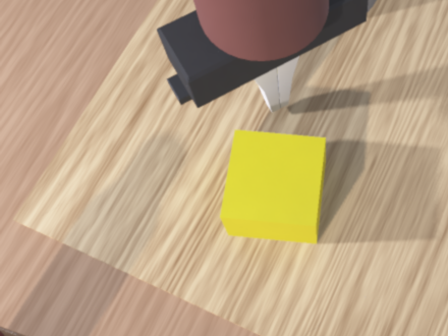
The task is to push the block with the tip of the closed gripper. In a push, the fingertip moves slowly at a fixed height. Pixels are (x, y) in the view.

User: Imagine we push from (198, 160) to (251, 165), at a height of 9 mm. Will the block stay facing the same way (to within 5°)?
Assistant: No.
